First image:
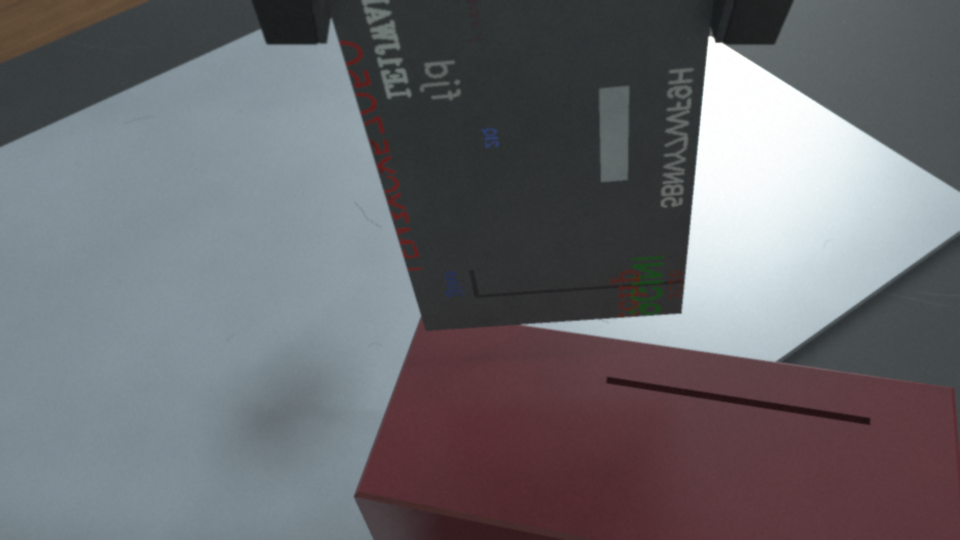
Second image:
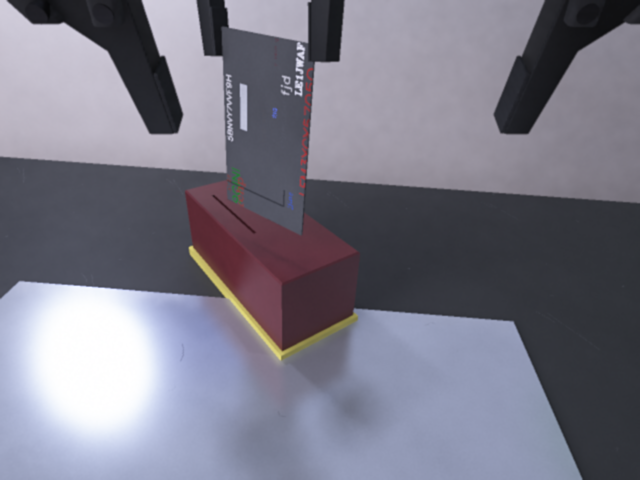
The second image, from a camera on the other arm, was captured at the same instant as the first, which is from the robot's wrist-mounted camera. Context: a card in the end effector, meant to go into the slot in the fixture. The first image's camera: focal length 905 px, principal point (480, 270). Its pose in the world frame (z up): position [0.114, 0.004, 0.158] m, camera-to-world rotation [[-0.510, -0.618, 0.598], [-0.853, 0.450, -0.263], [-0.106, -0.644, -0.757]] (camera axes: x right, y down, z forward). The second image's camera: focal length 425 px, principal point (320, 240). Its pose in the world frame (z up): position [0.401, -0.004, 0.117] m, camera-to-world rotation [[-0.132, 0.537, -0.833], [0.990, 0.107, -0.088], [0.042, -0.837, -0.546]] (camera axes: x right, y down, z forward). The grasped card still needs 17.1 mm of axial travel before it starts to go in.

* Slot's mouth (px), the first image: (733, 400)
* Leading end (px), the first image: (551, 321)
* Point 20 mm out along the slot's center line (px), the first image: (744, 345)
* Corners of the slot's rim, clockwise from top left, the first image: (609, 376), (867, 417), (868, 425), (607, 383)
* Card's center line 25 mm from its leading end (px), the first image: (544, 247)
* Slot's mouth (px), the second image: (232, 212)
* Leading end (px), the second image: (262, 216)
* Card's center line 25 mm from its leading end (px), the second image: (263, 171)
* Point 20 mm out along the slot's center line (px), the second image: (230, 182)
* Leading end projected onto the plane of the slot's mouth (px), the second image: (263, 243)
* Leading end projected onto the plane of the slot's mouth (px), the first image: (555, 366)
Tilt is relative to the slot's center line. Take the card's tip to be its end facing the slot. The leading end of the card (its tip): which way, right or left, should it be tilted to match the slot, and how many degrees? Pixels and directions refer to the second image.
Right, 3°
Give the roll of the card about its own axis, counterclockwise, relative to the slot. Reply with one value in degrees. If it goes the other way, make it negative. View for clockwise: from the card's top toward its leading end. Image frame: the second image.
+15
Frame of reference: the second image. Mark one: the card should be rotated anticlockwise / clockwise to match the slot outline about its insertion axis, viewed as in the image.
clockwise
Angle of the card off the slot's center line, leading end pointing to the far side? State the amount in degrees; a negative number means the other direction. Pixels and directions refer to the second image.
-1
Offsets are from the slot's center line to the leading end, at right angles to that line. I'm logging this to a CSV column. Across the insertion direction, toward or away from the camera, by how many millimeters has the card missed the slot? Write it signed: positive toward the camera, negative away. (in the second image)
35.6
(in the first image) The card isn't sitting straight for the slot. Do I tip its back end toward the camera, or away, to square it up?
Away
